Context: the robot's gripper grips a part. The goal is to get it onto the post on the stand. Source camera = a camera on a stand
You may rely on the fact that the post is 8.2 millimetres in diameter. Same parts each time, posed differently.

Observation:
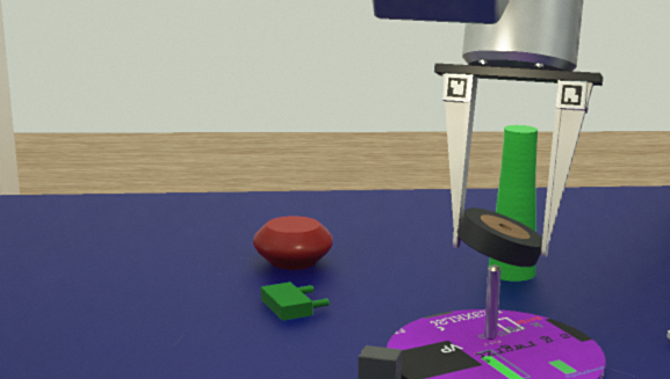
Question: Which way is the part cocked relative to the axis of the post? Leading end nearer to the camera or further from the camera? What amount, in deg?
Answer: nearer, 2.6°
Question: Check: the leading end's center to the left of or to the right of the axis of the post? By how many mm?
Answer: right, 0.4 mm
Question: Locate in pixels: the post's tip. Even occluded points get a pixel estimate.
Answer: [494, 266]
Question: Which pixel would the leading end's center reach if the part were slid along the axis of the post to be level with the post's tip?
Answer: [495, 265]
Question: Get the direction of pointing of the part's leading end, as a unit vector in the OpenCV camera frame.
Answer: [-0.37, 0.89, 0.28]

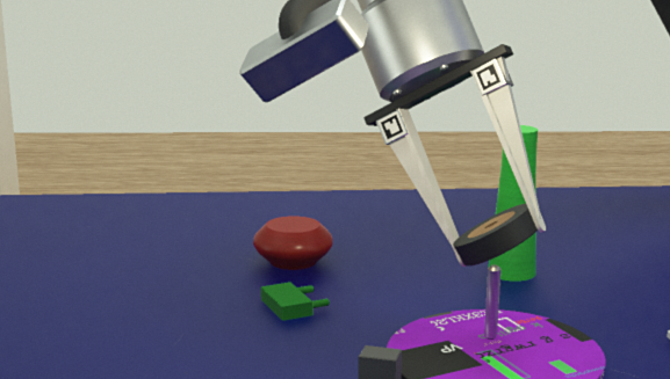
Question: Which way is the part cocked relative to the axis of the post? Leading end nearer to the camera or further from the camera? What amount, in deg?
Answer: nearer, 6.4°
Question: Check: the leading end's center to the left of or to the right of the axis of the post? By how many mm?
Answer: right, 3.8 mm
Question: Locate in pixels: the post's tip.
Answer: [494, 266]
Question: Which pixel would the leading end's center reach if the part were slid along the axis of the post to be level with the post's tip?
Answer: [500, 266]
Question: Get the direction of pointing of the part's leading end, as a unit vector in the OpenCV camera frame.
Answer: [0.47, 0.87, 0.17]

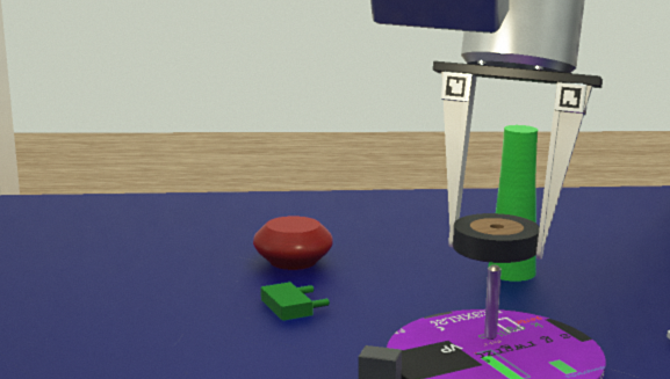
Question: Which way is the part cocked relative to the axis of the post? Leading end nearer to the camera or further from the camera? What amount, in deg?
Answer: 0.0°
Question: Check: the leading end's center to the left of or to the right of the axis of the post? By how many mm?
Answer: 0.0 mm
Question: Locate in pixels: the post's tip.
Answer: [494, 266]
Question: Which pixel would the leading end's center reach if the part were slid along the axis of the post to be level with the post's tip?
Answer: [494, 266]
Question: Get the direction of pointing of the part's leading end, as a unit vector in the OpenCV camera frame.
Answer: [-0.05, 0.94, 0.33]

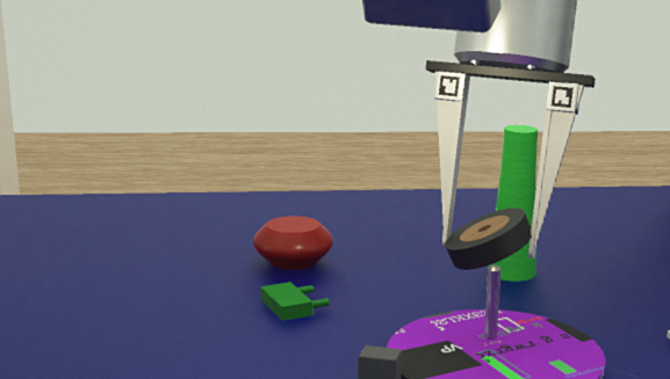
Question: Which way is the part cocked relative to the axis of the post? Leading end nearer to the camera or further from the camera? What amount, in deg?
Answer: further, 1.2°
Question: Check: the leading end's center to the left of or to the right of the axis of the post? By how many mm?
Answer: left, 1.3 mm
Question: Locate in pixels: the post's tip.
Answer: [494, 266]
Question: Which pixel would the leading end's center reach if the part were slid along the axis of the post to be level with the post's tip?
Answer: [492, 265]
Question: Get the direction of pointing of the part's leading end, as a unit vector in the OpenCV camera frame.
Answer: [0.39, 0.87, 0.30]

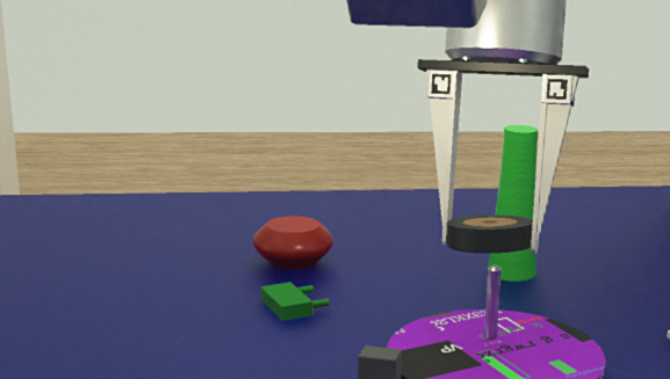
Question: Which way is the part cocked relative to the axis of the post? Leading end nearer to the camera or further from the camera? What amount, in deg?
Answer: nearer, 8.3°
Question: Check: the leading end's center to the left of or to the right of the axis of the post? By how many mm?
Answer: left, 3.3 mm
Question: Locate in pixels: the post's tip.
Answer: [494, 266]
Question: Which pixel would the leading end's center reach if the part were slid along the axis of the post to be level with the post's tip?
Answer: [489, 267]
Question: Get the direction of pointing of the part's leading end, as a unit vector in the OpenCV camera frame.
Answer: [0.02, 0.98, 0.19]

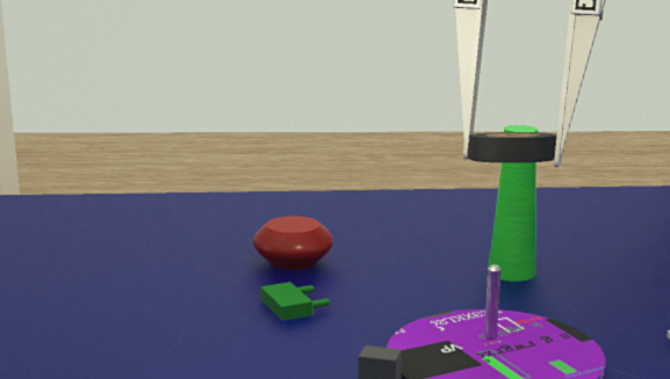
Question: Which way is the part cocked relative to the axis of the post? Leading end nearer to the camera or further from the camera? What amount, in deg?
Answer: nearer, 9.3°
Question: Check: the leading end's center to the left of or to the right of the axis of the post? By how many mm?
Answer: right, 7.1 mm
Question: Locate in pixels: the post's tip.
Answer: [494, 266]
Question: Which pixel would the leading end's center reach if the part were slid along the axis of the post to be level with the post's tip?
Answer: [506, 264]
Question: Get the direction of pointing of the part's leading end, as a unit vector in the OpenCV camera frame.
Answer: [0.01, 0.99, 0.17]

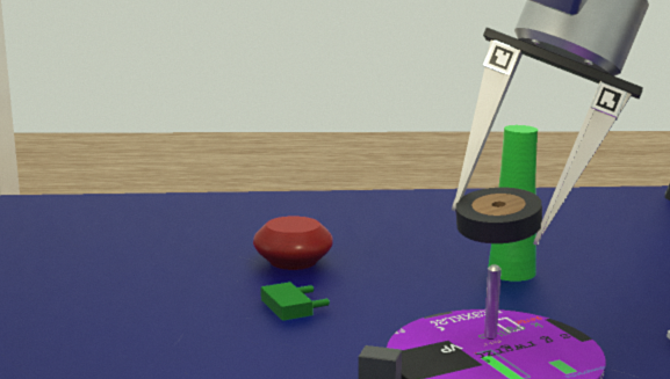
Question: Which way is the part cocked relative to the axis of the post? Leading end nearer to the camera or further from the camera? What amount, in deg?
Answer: further, 7.4°
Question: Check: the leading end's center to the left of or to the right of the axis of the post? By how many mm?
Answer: right, 1.5 mm
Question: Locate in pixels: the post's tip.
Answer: [494, 266]
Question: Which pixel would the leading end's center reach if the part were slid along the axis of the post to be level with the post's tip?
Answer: [497, 261]
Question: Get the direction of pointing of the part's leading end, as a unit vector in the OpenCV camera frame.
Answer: [0.05, 0.90, 0.44]

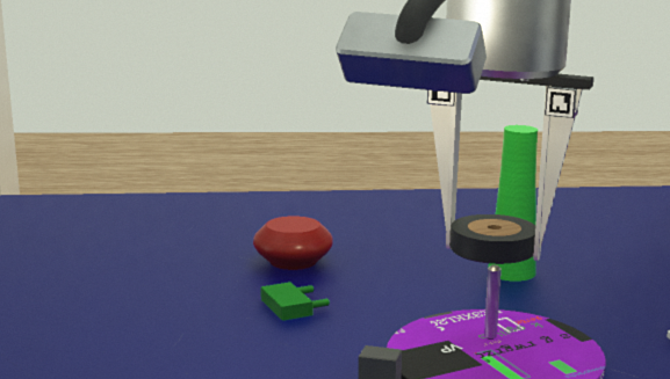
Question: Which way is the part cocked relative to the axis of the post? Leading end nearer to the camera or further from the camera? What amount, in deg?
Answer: 0.0°
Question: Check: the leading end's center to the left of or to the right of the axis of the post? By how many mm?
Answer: left, 1.4 mm
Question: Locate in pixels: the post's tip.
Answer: [494, 266]
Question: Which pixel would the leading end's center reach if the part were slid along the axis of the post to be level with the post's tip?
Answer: [492, 265]
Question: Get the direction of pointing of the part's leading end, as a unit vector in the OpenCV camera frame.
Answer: [-0.05, 0.94, 0.33]
